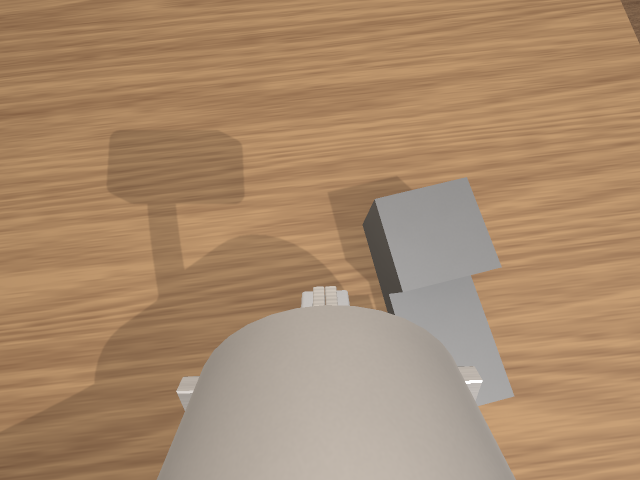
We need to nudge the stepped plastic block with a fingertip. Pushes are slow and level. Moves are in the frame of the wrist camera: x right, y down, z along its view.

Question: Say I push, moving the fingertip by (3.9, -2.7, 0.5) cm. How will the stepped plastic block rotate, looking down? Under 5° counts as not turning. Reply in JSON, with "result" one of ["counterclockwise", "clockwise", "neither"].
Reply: {"result": "clockwise"}
